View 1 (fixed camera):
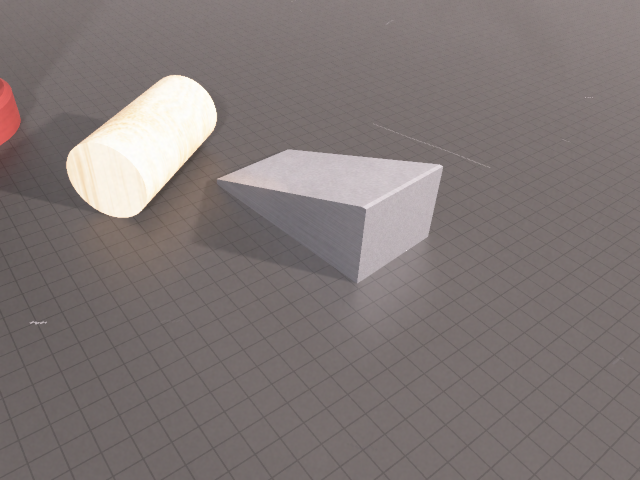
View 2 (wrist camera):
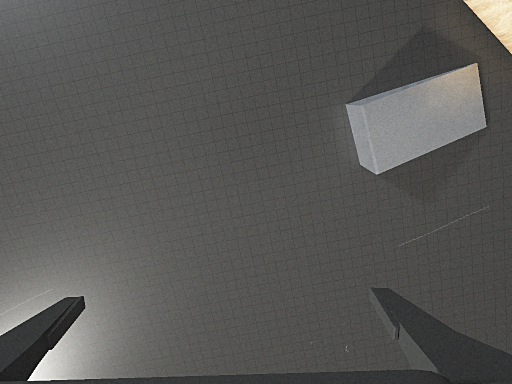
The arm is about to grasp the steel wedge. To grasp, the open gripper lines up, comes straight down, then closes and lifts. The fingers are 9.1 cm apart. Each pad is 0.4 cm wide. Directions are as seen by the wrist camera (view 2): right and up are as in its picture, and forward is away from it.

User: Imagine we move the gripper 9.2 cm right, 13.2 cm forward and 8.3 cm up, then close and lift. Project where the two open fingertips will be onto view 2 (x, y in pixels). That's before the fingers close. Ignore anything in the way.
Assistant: [310, 123] and [441, 119]

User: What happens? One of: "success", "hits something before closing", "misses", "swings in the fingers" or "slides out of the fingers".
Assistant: slides out of the fingers

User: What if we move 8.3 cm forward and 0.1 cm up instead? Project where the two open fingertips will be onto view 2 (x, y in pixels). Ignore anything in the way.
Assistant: [157, 252] and [321, 247]

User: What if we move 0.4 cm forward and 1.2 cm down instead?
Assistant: [90, 335] and [365, 327]

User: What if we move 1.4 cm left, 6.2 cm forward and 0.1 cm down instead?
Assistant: [117, 264] and [301, 259]
